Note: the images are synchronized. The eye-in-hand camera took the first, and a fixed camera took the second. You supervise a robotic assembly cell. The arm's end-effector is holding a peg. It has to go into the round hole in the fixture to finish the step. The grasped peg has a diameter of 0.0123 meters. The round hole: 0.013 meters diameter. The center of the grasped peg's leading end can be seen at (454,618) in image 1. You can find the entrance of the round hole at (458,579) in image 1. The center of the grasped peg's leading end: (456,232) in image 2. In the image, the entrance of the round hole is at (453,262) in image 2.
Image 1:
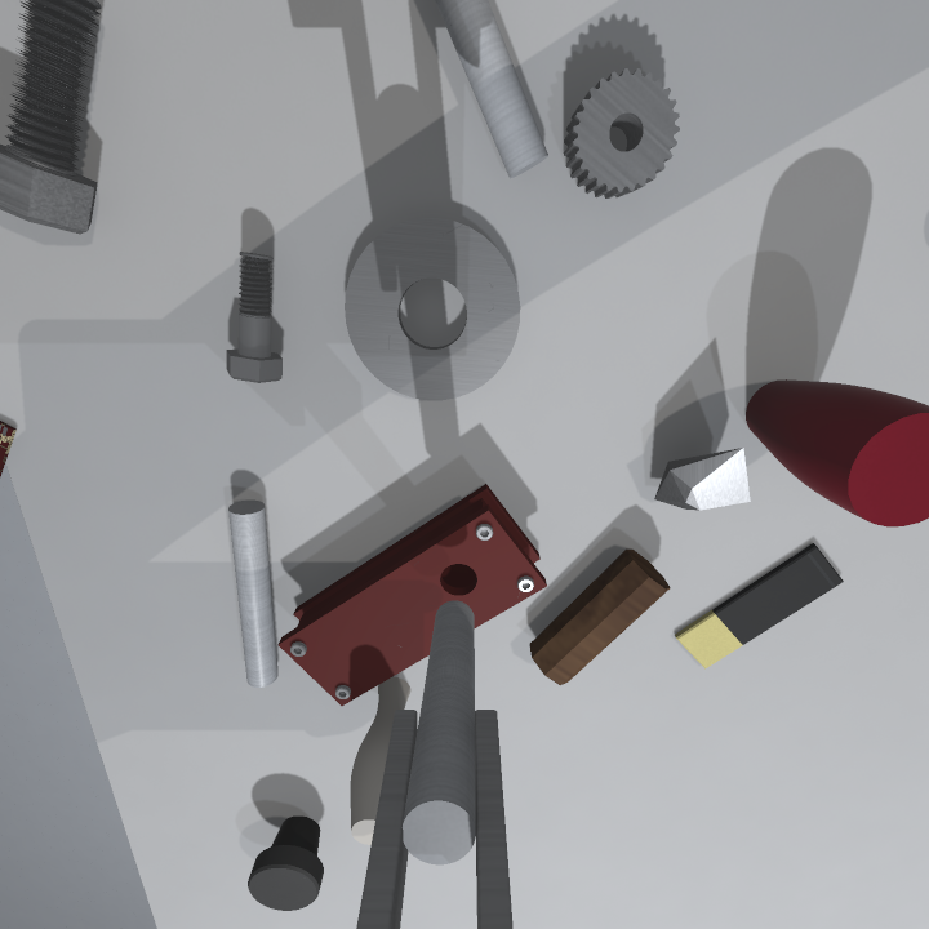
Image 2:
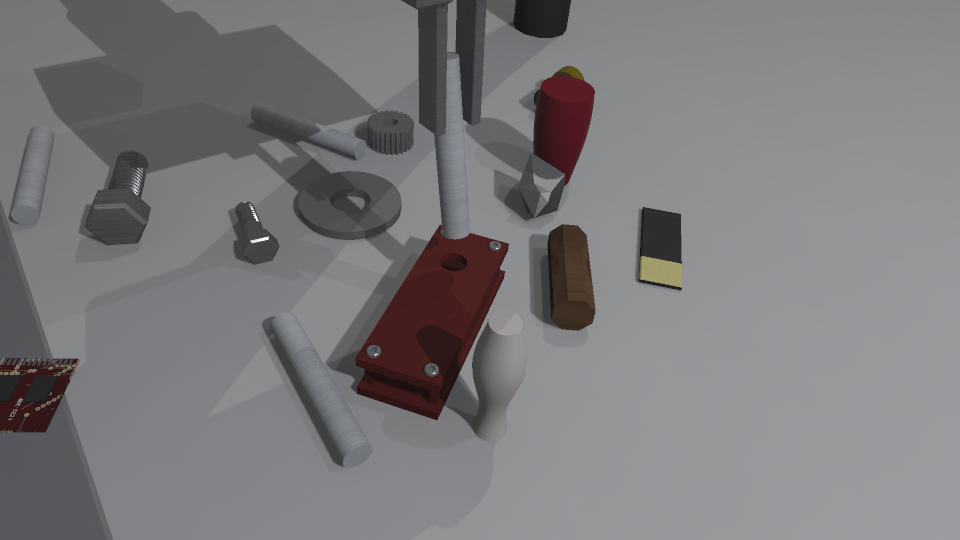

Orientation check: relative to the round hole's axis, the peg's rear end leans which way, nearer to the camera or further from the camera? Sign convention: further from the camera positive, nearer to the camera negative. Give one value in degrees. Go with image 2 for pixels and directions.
8.9

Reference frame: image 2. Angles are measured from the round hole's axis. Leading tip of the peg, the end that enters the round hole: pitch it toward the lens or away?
Away

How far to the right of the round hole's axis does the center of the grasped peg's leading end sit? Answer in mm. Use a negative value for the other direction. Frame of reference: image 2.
0.2

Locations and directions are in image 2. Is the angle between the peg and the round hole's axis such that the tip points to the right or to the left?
Right
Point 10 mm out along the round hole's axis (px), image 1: (458,596)
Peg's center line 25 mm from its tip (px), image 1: (451,661)
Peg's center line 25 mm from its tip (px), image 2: (452,181)
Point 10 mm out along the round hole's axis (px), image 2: (454,245)
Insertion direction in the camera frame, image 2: [-0.08, 0.74, 0.67]
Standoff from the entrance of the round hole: 19.4 mm
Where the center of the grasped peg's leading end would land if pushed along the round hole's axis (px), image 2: (453,264)
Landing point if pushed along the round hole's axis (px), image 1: (456,583)

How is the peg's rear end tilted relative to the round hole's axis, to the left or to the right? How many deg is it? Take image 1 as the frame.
1.0° left

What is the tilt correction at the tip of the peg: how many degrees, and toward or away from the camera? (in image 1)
11.5° toward the camera
